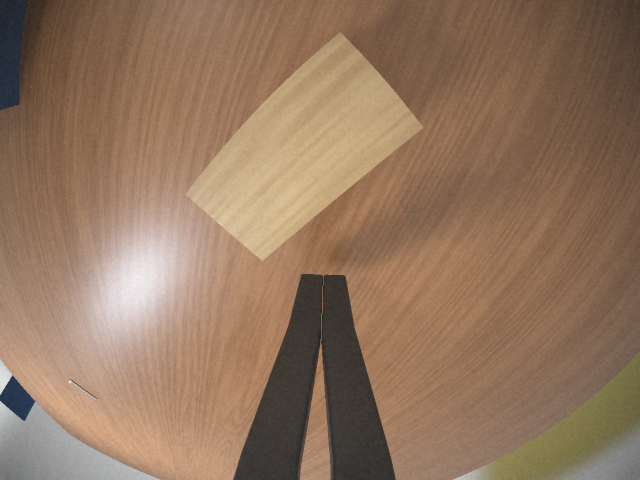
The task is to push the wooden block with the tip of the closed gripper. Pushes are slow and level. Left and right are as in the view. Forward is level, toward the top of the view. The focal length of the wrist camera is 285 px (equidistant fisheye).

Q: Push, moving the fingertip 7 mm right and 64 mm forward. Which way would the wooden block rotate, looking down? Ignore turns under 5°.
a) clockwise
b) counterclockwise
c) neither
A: b

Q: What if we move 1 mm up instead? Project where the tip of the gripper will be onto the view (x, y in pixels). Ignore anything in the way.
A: [323, 285]

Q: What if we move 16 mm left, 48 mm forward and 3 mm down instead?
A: [279, 173]
